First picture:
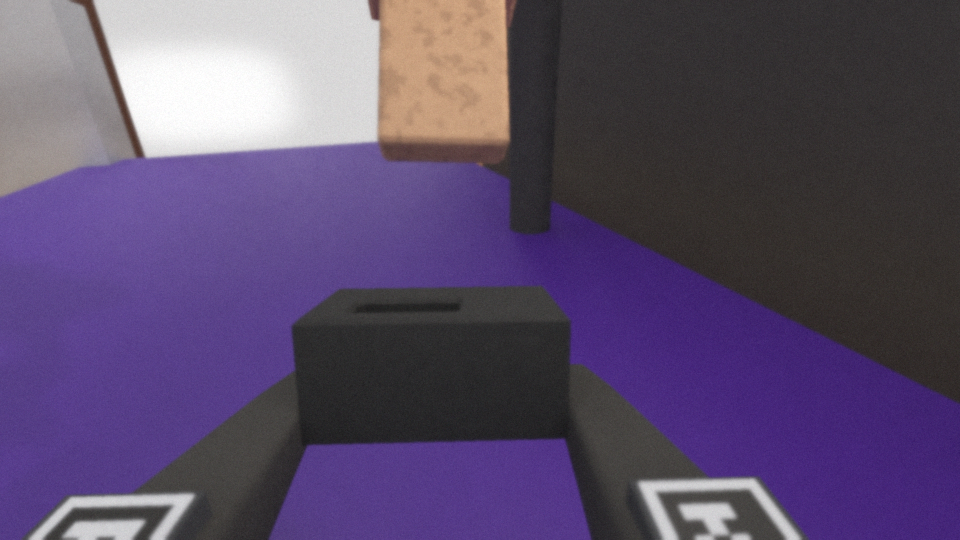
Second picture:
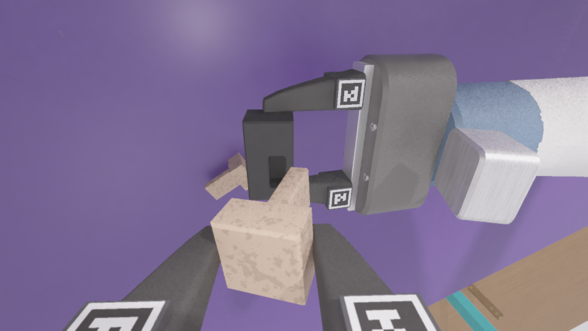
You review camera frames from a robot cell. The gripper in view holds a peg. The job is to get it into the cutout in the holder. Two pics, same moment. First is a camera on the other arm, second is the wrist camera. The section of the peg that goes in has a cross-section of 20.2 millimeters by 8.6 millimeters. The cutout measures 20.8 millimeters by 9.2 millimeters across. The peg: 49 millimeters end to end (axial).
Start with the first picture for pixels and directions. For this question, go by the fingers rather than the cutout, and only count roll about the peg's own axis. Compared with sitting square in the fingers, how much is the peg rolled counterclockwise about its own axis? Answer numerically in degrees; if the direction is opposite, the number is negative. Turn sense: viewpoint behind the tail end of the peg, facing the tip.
4
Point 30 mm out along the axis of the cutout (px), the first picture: [400, 148]
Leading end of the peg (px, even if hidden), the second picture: [300, 186]
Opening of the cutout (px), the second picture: [277, 173]
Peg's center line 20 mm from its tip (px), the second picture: [286, 211]
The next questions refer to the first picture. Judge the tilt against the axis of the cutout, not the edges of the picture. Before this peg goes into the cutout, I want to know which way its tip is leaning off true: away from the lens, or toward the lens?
Toward the lens
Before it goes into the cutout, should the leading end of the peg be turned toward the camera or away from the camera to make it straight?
away
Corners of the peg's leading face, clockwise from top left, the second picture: [291, 167], [307, 168], [308, 204], [294, 202]
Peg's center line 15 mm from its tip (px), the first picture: [443, 67]
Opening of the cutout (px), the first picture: [407, 305]
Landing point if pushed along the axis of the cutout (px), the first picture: [447, 321]
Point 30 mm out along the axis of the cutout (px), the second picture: [275, 204]
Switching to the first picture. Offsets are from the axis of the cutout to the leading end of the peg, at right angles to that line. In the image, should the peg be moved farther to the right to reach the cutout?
No
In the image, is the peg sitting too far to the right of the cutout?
Yes
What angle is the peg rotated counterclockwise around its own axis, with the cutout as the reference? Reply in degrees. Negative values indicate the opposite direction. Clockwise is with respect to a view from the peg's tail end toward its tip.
4
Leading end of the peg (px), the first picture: [443, 153]
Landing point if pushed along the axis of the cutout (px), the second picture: [297, 159]
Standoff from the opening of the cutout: 0.0279 m
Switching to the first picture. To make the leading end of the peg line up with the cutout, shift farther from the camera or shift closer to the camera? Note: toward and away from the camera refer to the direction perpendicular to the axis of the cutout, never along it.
Farther
